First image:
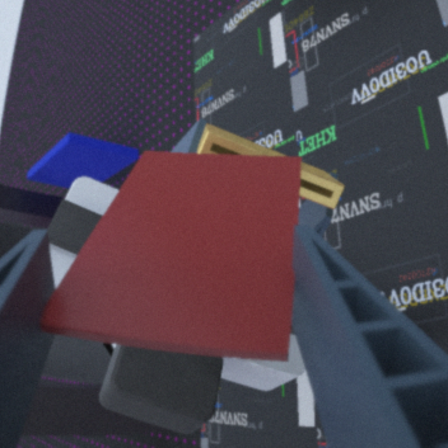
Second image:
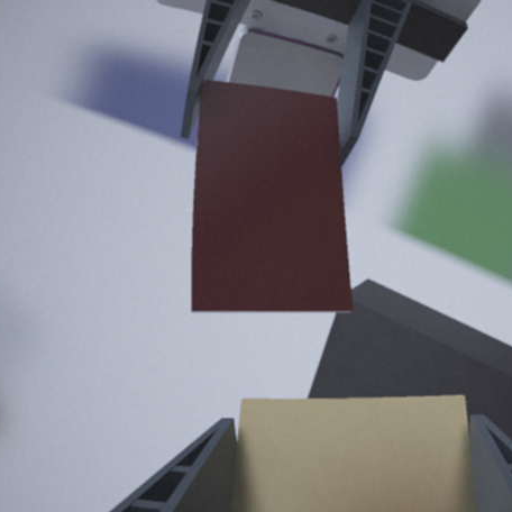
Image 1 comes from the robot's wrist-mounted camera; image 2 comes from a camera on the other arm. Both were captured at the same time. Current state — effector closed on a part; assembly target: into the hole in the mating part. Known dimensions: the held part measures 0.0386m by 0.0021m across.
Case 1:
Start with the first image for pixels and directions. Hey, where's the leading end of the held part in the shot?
(221, 157)

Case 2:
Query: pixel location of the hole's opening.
(273, 171)

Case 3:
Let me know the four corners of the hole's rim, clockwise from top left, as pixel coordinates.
(212, 142), (334, 191), (330, 198), (209, 150)

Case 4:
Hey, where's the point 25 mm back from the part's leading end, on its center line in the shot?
(202, 211)

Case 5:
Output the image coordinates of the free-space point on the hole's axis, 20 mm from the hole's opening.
(285, 185)

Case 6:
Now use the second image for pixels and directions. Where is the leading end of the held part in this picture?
(274, 311)

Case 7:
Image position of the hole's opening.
(352, 404)

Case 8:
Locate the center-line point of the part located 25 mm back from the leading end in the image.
(271, 211)

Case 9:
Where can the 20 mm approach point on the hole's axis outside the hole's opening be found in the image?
(352, 320)

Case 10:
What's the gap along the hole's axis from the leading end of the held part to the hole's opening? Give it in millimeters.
23.1 mm

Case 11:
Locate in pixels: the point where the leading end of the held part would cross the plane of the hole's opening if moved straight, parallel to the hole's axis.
(265, 406)

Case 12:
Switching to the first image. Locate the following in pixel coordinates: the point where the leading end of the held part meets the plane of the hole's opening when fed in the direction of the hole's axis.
(216, 145)

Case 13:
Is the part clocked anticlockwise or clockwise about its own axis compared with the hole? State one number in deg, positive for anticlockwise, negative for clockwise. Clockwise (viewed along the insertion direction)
24

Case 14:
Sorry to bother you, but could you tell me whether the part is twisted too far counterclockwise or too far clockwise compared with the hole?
Counterclockwise

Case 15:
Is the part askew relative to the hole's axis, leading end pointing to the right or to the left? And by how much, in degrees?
12° right

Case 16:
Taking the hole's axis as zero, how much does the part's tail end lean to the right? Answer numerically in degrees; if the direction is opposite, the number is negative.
-12

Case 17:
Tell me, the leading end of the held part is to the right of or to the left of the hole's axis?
left

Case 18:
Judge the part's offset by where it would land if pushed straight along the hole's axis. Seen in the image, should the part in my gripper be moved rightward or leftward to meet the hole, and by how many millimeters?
Rightward, 16.4 mm

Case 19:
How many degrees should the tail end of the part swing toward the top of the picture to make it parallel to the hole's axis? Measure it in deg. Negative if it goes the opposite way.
18

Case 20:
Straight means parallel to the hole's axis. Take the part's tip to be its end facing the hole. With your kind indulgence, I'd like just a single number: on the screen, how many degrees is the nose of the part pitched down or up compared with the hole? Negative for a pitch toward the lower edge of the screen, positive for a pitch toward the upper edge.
+18°

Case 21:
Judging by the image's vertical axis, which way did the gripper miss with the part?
Up

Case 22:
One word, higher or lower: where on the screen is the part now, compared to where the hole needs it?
higher

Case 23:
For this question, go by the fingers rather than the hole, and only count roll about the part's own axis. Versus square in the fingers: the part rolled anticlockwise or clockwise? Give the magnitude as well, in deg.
2° anticlockwise
